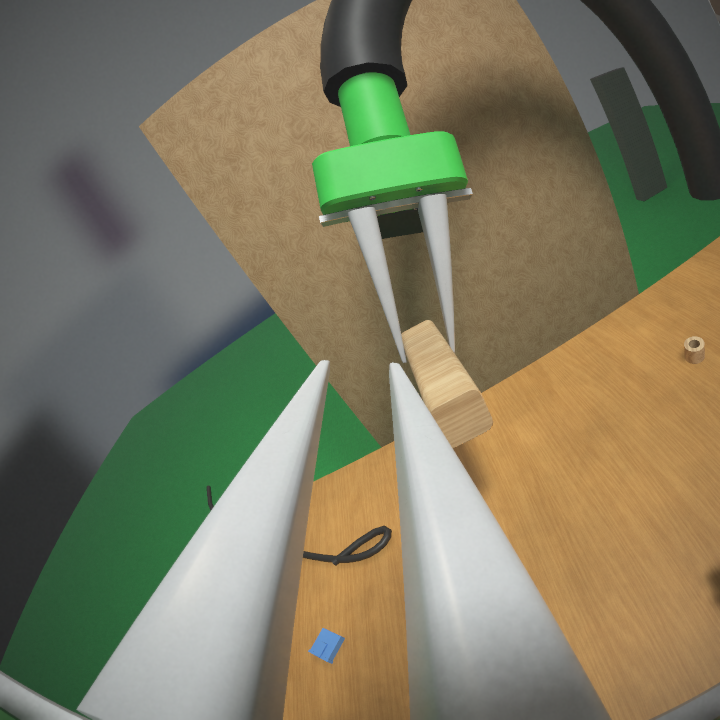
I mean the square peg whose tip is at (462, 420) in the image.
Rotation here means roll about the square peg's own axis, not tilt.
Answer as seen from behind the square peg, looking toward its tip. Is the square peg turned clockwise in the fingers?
Yes

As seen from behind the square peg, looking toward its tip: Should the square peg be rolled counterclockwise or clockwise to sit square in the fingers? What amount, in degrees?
17.1° counterclockwise

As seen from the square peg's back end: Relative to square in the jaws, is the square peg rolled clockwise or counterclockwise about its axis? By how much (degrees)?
17.1° clockwise
